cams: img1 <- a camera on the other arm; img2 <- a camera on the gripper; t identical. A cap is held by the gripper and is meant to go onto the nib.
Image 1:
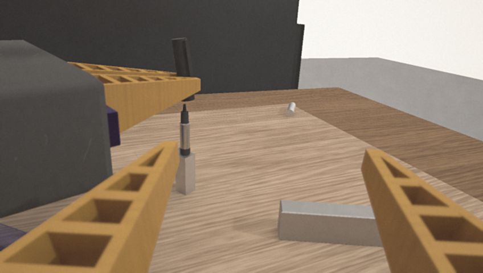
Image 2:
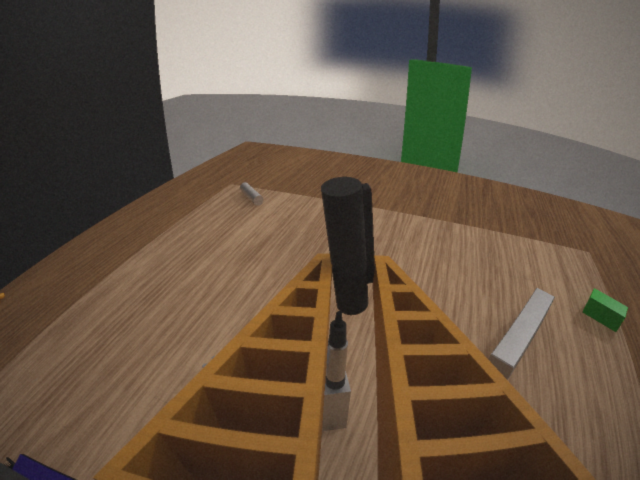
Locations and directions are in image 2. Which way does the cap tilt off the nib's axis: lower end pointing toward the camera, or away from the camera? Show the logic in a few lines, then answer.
If it were straight, the cap would be seen about 48° from end-on
It's seen about 43° from end-on
Its back end leans 48 - 43 = 5° toward the camera, so its lower end points away from the camera
So: away

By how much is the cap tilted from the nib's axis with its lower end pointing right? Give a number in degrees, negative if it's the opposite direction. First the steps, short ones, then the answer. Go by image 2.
Lower end at (352, 303)
30 mm back along its center line: (345, 231)
If it were straight, that would be at (358, 226)
The difference has a component of 12.3 px left
At about 3.5 px/mm, that's 12.3 / 3.5 = 3.5 mm
Its back end leans asin(3.5 / 30) = 7° that way, so its lower end points right
So: 7
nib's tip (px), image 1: (184, 104)
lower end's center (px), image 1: (187, 99)
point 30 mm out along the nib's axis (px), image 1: (184, 64)
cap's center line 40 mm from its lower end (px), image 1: (179, 45)
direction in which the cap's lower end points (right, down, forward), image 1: [0.10, 0.94, 0.32]
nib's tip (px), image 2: (339, 313)
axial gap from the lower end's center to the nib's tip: 4.4 mm
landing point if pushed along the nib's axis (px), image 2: (351, 313)
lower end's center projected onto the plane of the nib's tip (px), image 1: (187, 105)

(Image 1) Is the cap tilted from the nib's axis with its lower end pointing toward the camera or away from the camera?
toward

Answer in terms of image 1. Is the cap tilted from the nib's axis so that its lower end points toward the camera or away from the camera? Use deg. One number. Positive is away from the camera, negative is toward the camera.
-3

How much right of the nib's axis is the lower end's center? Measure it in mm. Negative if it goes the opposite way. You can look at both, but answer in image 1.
2.5

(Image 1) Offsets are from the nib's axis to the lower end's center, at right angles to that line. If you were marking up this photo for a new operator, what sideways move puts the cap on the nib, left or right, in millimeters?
Left, 2.5 mm

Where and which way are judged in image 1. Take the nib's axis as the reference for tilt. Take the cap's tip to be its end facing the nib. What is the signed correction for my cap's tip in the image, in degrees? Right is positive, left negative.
-8°

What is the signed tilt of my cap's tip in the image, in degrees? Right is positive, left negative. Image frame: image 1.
8°
